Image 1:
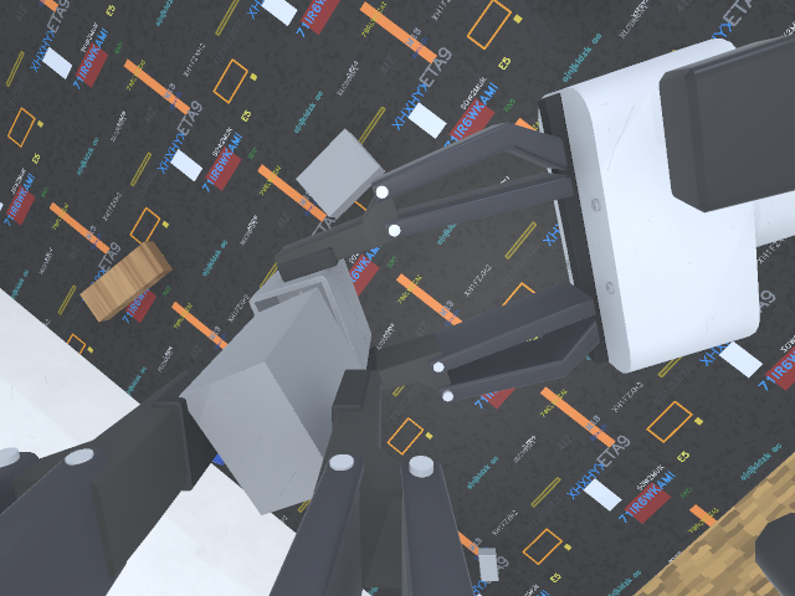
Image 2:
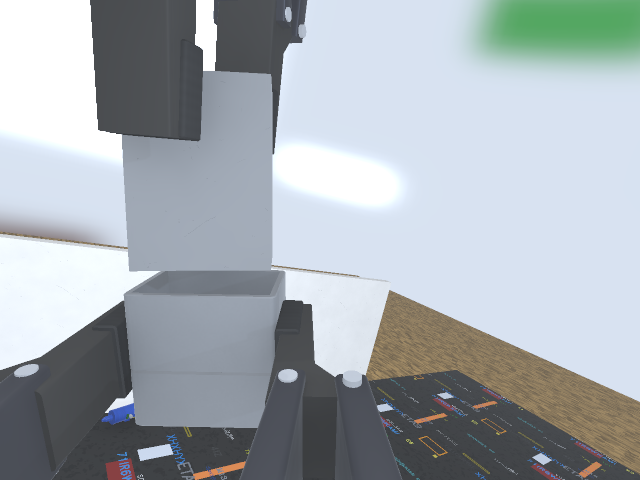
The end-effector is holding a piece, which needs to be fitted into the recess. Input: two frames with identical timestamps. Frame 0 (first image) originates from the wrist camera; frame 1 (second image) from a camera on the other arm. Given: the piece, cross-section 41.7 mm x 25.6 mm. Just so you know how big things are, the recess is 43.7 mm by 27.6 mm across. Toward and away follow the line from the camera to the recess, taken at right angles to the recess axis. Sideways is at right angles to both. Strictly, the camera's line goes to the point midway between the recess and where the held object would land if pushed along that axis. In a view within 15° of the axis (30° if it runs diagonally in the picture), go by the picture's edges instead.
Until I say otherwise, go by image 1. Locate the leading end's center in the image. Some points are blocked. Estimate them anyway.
(313, 347)
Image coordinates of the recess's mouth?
(308, 342)
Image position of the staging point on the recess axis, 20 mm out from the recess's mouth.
(297, 365)
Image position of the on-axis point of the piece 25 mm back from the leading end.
(296, 380)
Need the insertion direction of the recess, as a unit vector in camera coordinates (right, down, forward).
[0.01, -0.34, 0.94]
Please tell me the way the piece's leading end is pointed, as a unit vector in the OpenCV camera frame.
[0.06, -0.35, 0.94]
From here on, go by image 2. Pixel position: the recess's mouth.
(213, 280)
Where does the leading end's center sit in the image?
(209, 262)
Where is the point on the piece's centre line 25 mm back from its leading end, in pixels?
(207, 187)
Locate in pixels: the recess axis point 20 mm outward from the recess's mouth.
(210, 224)
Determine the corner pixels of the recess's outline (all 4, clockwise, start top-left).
(131, 292), (167, 269), (280, 271), (269, 295)
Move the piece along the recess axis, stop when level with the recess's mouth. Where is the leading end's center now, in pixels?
(210, 284)
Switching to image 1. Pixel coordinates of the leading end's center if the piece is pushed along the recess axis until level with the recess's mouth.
(317, 339)
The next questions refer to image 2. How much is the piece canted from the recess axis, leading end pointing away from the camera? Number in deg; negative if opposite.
-3
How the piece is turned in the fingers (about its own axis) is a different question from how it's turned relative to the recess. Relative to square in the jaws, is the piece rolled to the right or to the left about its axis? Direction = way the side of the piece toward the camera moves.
right
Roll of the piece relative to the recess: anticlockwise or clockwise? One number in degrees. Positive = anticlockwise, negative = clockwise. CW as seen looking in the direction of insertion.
7
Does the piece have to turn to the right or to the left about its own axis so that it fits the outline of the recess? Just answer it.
left
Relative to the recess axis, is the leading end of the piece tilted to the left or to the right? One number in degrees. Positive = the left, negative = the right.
1
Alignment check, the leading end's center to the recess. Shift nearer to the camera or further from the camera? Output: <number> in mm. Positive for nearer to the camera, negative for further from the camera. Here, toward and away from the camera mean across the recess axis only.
-3.6
